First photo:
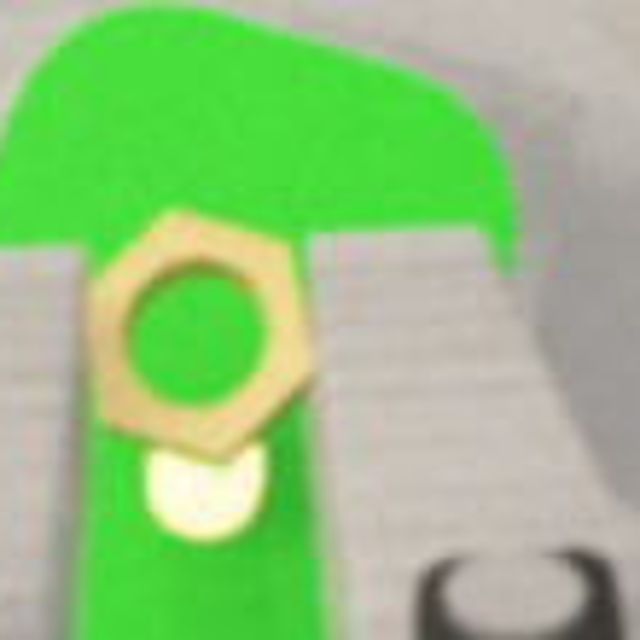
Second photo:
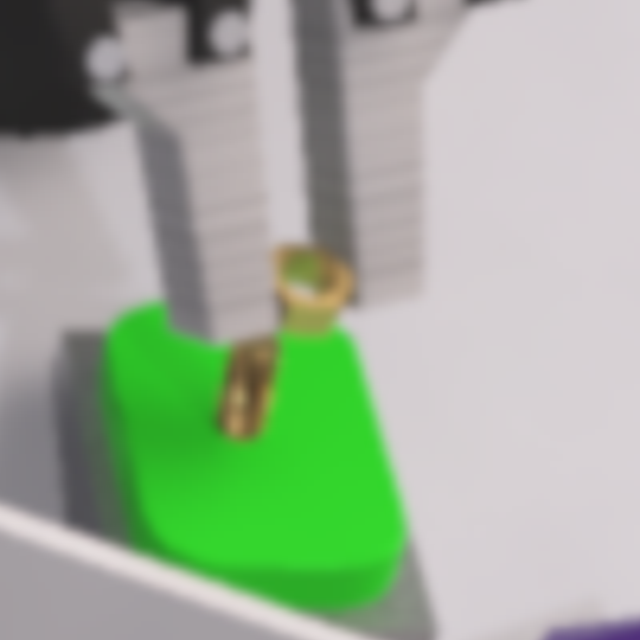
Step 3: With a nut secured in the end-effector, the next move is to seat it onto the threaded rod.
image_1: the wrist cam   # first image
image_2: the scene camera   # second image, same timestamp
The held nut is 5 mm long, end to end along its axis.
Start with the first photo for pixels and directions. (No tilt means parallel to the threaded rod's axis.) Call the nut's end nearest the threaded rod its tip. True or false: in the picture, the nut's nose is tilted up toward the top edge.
False
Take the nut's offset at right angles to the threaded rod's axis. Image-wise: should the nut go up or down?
Down
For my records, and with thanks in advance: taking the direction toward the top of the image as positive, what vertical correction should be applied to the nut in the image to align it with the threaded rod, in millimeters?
-5.7 mm
